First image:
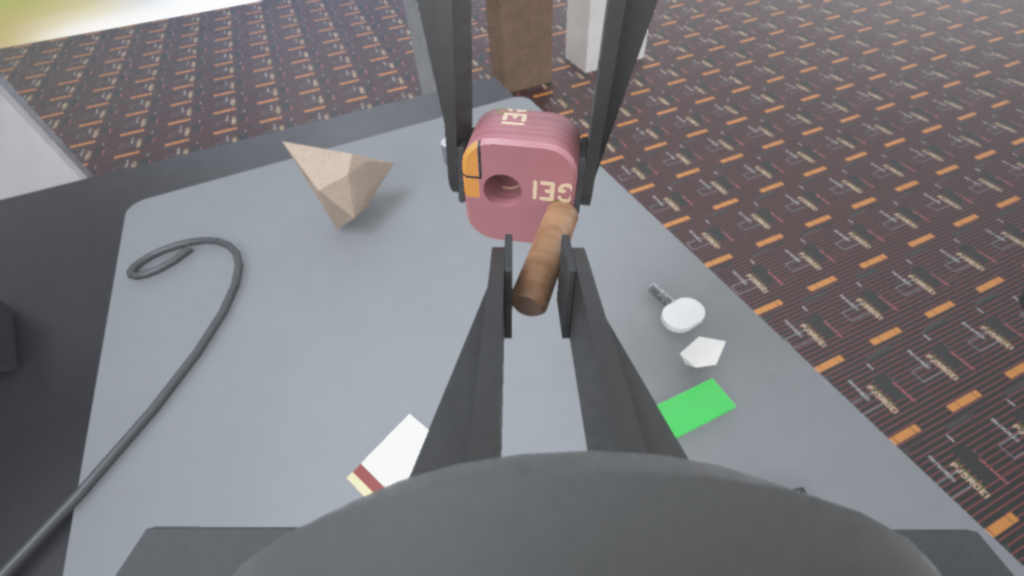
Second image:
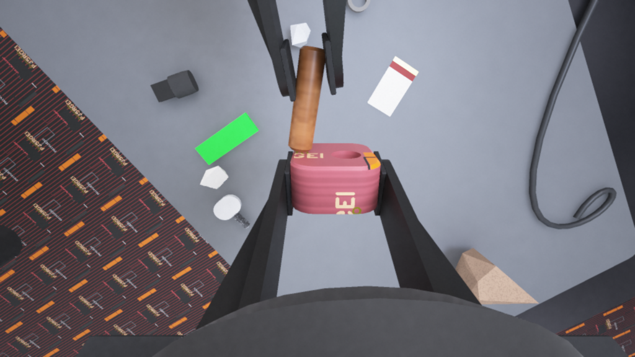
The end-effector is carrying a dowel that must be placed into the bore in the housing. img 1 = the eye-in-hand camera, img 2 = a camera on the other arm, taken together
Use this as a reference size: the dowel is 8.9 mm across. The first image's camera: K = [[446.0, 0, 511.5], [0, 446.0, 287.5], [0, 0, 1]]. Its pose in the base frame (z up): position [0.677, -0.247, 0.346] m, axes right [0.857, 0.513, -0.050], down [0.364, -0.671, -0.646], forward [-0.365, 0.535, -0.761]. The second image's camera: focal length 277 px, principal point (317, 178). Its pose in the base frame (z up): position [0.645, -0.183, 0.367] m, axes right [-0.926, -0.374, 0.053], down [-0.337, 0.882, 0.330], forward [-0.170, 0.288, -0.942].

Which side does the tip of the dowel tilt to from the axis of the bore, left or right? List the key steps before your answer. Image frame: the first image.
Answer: Tip at (563, 212)
30 mm back along its center line: (532, 291)
If it were straight, that would be at (552, 296)
The difference has a component of 20.2 px left
At about 4.36 px/mm, that's 20.2 / 4.36 = 4.6 mm
Its back end leans asin(4.6 / 30) = 9° that way, so its tip points right
Final answer: right

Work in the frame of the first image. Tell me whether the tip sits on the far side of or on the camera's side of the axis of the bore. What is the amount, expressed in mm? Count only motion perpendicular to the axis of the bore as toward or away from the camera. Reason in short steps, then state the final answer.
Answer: The first image: tip at (563, 212), bore at (502, 191)
The second image: tip at (299, 149), bore at (346, 154)
Let g be the gap along the axis, d the offset away from the first image's camera, and s the offset to the right in the first image
s ≈ 17.2 mm
In the first image it looks 0.9 mm out along the axis: 0.62 g + 0.78 d - 0.09 s = 0.9
In the second image it looks 1.4 mm out along the axis: 0.96 g + 0.27 d = 1.4
Solving: g = 0.7 mm, d = 2.5 mm
Final answer: far side, 2.5 mm

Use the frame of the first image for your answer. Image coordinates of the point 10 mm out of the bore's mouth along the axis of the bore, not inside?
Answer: (495, 214)

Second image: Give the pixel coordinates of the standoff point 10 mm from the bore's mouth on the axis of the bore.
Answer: (347, 126)

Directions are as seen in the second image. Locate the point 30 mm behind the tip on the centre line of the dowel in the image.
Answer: (311, 62)

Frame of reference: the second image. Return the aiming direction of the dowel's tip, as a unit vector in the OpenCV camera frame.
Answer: [-0.15, 0.92, 0.35]

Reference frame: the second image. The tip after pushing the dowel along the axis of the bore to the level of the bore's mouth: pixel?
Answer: (299, 151)

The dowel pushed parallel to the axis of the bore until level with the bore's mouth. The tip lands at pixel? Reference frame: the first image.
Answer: (563, 211)

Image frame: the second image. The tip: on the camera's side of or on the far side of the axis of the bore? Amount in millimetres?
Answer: far side, 4.4 mm

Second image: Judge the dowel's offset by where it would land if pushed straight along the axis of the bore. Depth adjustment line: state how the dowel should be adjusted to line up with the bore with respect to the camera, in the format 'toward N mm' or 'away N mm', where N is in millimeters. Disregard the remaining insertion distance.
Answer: toward 4.4 mm

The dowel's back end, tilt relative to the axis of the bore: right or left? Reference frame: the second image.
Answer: right
